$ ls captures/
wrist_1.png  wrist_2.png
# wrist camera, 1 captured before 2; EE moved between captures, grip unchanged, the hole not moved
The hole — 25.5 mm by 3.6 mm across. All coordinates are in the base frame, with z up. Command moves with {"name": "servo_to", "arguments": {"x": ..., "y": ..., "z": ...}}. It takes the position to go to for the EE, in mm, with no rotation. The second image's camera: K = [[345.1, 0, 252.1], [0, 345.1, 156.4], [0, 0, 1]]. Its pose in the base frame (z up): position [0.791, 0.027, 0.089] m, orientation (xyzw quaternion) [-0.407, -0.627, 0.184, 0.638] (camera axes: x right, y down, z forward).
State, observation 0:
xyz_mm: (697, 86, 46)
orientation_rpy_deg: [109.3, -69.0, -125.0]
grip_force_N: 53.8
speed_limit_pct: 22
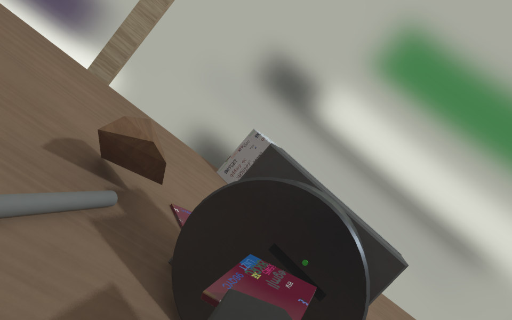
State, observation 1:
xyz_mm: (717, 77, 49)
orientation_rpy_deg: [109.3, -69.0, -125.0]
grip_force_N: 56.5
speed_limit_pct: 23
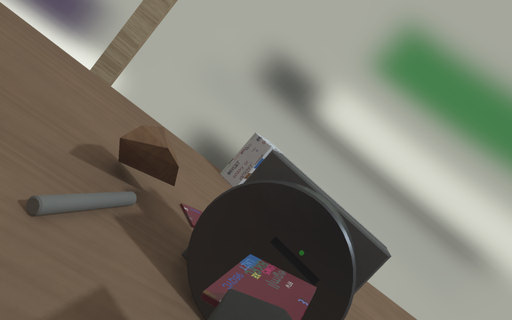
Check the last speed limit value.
23%

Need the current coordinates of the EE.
(717, 77, 49)
